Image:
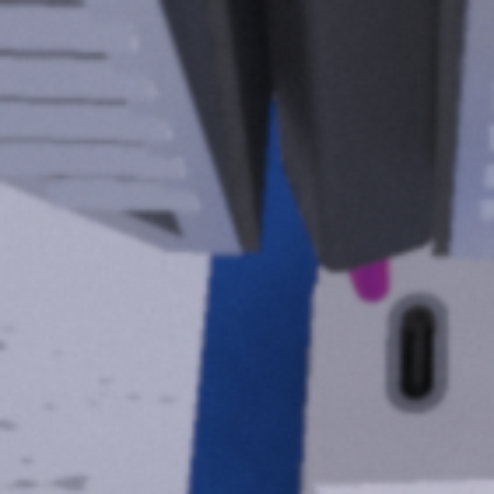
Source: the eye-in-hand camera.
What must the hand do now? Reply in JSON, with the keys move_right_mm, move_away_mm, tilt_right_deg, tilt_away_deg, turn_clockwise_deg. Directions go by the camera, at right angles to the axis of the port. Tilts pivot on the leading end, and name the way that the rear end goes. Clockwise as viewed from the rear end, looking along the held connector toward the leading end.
{"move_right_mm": 2.2, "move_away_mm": 1.1, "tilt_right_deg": -7, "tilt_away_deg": 2, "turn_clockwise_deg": 21}
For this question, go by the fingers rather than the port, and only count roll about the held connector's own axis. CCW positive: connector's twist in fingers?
+21°
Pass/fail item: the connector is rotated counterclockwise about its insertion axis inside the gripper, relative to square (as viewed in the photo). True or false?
True
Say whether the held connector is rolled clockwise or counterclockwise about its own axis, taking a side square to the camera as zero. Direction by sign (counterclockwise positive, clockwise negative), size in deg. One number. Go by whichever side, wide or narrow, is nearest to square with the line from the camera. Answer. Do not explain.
17
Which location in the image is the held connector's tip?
(358, 255)
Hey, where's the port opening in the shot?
(417, 352)
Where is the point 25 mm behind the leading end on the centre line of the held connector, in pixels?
(350, 38)
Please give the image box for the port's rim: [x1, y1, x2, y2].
[398, 305, 435, 400]
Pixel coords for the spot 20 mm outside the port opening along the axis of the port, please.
(381, 222)
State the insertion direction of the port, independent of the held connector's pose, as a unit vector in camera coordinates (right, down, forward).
[0.10, 0.50, 0.86]
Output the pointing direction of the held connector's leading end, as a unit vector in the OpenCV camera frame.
[-0.04, 0.51, 0.86]
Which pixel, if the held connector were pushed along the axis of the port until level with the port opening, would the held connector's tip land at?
(394, 371)
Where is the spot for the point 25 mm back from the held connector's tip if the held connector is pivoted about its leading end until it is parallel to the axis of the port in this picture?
(292, 39)
